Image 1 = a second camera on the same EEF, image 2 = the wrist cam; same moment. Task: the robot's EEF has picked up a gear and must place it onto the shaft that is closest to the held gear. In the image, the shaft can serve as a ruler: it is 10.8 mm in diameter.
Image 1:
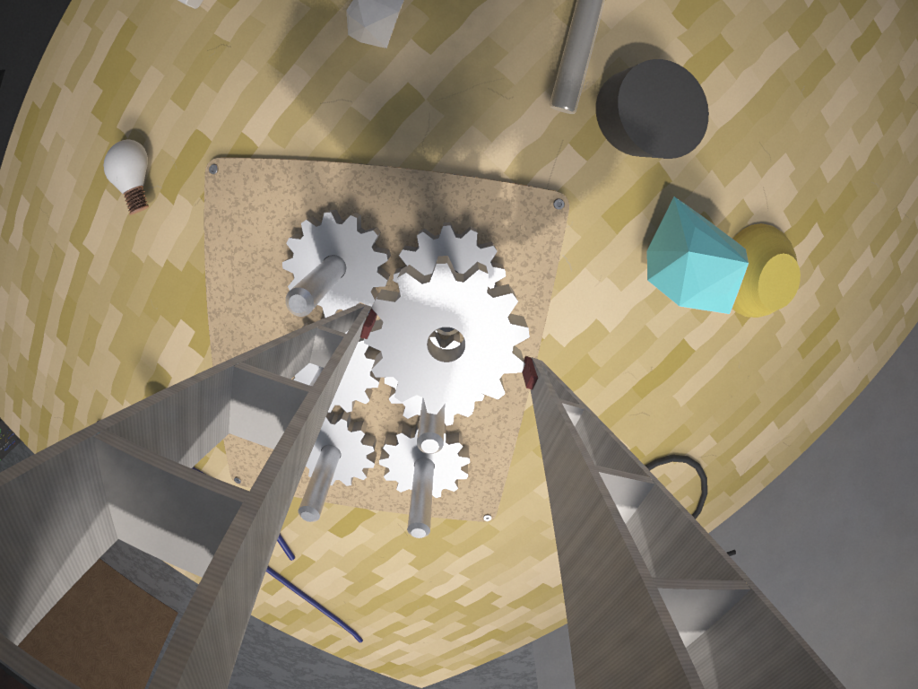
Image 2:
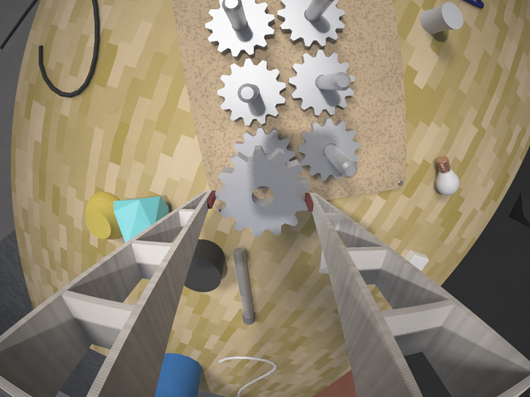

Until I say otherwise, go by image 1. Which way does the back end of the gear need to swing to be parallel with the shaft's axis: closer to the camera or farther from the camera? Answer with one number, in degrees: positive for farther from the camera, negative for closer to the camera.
-0.1
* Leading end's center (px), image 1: x=447, y=332
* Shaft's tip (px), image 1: x=447, y=322
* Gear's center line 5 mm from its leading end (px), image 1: x=446, y=338
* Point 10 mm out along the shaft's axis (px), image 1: x=446, y=334
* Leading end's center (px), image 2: x=262, y=189
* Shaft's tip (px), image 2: x=263, y=183
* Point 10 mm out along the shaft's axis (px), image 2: x=263, y=190
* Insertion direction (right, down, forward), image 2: [-0.01, -0.41, 0.91]
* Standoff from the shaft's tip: 8.7 mm
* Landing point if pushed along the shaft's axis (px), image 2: x=263, y=183
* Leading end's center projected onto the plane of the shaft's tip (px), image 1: x=447, y=322
